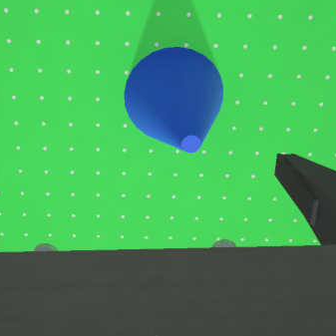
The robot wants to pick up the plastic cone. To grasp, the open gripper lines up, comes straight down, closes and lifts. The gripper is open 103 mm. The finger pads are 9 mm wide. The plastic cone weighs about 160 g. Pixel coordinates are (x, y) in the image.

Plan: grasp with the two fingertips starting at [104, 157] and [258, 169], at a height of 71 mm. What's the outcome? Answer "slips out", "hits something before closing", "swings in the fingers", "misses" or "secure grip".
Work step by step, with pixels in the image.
Way in: clear.
Between the pads: nothing. They close 6 mm to the side of it.
Answer: misses
